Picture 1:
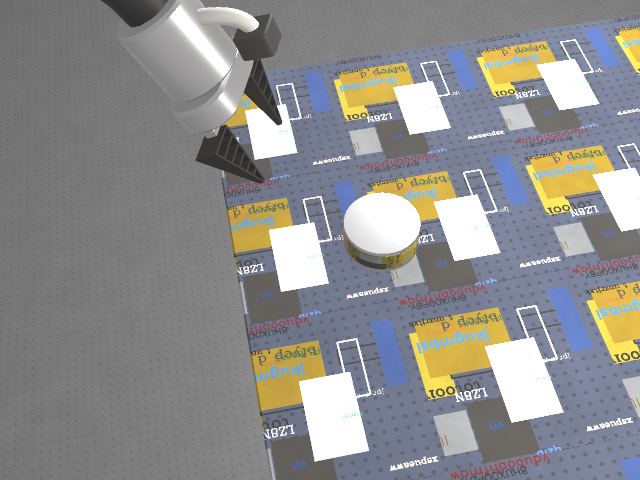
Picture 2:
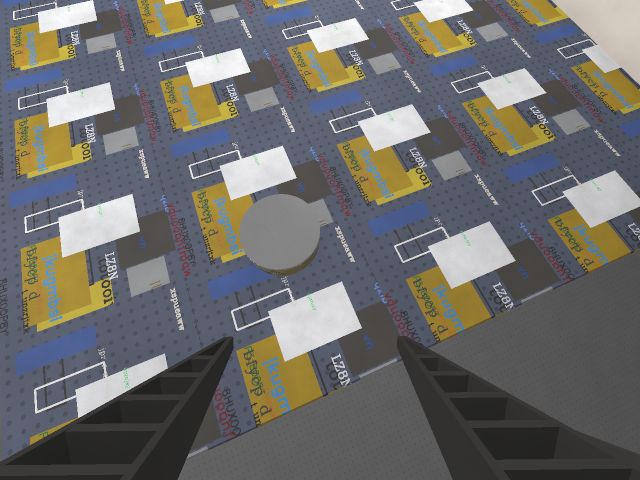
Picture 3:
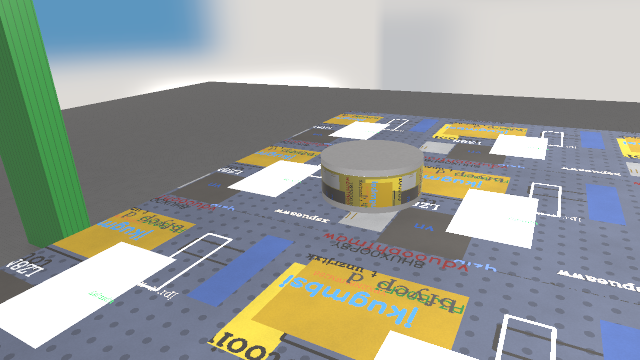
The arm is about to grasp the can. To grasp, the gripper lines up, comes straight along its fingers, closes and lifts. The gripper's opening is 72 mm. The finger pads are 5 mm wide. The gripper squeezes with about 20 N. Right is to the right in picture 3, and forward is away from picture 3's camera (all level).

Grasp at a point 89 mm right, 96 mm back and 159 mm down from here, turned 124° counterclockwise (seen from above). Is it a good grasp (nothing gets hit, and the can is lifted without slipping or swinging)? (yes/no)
no
